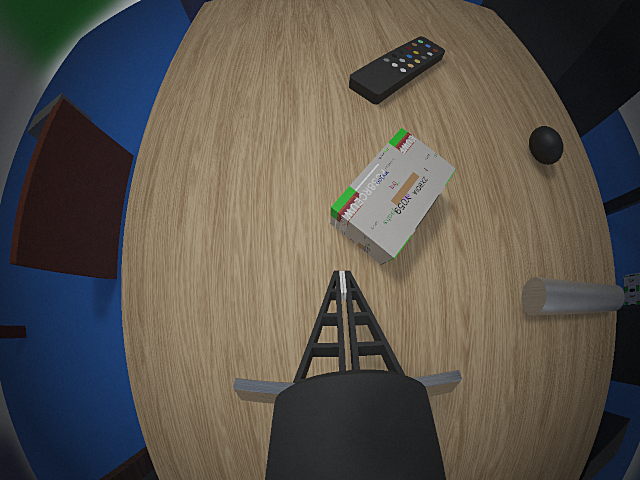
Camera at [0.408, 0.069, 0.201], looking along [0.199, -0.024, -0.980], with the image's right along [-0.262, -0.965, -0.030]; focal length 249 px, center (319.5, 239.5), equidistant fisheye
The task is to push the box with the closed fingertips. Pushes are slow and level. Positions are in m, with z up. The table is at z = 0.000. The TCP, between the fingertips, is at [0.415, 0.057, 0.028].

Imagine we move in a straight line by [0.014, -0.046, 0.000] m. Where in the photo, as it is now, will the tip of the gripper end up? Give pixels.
[396, 237]

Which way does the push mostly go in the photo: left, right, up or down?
right

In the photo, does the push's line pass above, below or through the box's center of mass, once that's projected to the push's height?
Below it

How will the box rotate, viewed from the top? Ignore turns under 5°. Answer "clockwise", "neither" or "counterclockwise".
counterclockwise

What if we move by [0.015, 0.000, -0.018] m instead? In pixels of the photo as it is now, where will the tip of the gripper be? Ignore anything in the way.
[335, 258]

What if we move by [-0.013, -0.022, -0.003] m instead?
[376, 284]

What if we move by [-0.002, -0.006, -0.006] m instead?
[349, 276]
